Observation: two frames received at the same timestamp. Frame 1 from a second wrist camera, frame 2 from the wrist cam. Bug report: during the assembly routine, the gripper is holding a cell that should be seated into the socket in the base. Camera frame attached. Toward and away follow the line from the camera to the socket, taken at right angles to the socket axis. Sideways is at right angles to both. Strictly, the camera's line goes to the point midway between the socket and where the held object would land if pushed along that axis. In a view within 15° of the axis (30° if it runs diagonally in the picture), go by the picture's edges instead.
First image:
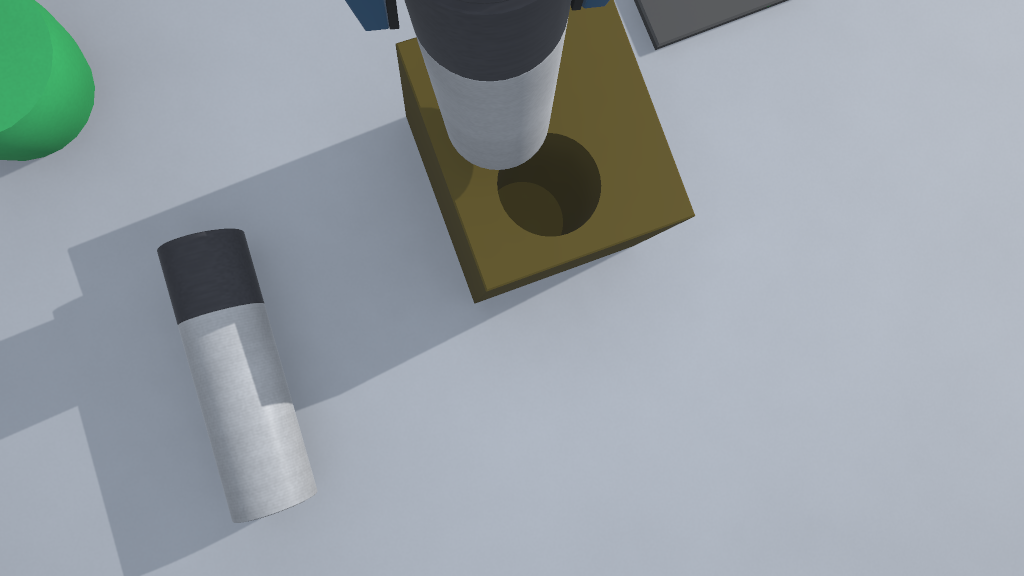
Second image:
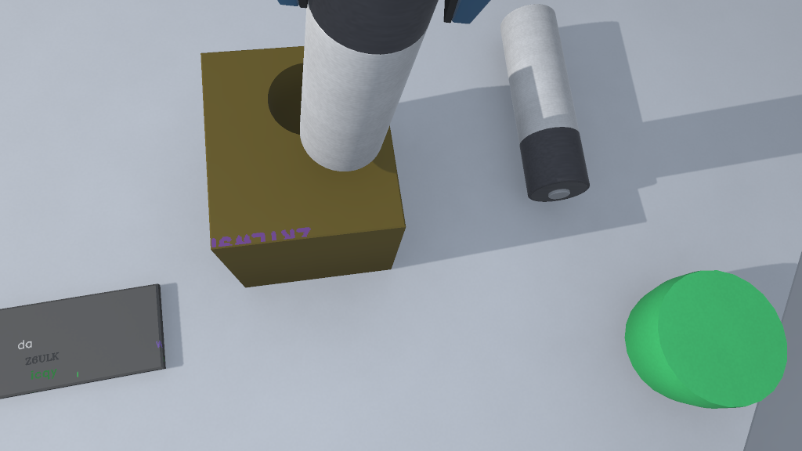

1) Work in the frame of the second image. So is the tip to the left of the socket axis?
No
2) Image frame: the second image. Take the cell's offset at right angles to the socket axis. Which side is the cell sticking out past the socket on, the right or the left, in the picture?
right
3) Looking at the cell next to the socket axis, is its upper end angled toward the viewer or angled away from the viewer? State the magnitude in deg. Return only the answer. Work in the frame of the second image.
Toward, 1°
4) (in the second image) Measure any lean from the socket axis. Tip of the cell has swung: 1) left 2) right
1
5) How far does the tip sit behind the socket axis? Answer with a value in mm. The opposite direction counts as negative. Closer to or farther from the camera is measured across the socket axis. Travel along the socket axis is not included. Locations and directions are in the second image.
-14.6
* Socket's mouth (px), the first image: (549,184)
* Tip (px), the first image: (497,119)
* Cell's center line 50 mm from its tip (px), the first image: (489,4)
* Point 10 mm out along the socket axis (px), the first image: (557,173)
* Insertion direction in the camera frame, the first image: [-0.10, 0.07, 0.99]
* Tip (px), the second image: (341,133)
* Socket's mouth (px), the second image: (309,98)
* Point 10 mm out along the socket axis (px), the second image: (307,77)
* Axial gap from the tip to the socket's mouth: 7.0 mm
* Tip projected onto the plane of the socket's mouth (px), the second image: (342,145)
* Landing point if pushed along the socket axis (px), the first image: (494,129)
